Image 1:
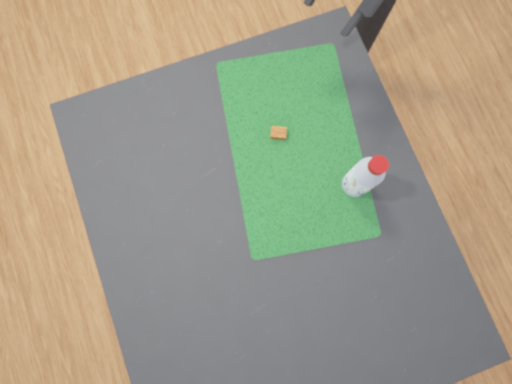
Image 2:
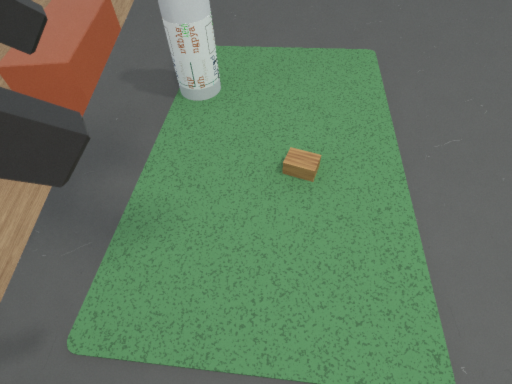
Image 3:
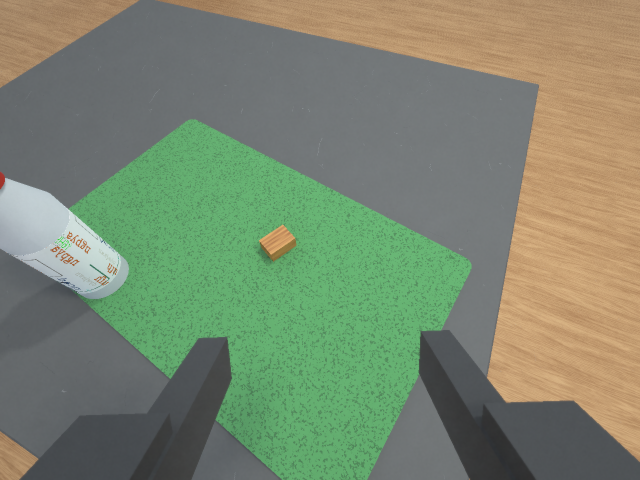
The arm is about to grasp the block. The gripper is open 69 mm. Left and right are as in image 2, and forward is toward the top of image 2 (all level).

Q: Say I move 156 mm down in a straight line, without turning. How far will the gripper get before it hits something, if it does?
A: All the way
